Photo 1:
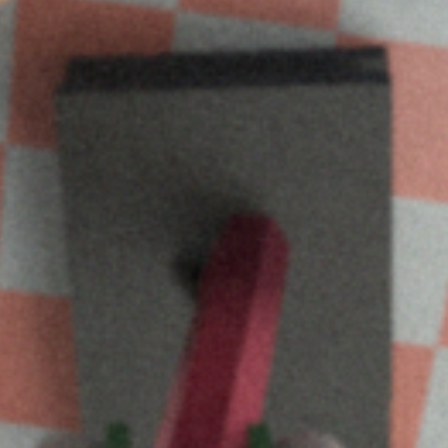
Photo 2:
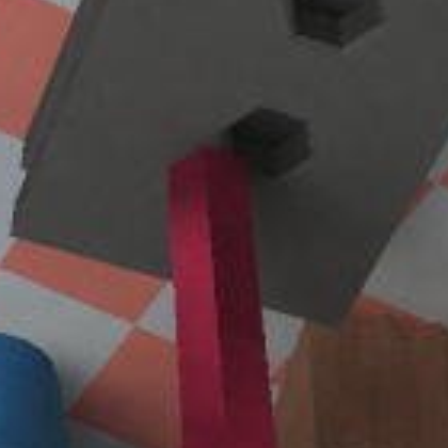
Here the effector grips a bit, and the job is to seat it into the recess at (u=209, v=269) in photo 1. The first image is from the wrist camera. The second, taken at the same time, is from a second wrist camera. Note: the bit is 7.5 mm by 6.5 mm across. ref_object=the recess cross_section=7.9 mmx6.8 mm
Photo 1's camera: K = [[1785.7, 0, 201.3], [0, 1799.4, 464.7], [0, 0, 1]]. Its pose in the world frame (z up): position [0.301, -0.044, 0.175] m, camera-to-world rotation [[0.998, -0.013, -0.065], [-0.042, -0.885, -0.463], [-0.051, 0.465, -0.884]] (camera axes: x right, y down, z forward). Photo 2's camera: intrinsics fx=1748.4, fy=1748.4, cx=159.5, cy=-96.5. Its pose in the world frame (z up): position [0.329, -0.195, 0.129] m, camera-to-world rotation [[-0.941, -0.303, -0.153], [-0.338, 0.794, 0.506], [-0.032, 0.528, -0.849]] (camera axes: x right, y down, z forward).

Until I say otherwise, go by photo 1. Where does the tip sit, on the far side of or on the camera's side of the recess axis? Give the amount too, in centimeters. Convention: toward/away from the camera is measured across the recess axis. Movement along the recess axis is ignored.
0.4 cm to the camera's side
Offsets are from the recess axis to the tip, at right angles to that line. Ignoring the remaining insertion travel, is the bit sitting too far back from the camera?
No.
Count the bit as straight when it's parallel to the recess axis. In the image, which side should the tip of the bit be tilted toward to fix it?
Left
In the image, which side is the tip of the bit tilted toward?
Right
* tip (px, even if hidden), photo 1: [252, 244]
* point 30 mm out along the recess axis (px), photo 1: [192, 406]
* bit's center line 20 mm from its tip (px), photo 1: [231, 333]
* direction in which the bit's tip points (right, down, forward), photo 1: [0.11, -0.48, 0.87]
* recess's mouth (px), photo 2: [268, 147]
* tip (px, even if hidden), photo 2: [207, 176]
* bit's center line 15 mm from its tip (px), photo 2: [218, 305]
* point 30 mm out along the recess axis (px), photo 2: [277, 424]
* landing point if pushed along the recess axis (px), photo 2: [208, 160]
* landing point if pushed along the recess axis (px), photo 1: [252, 237]
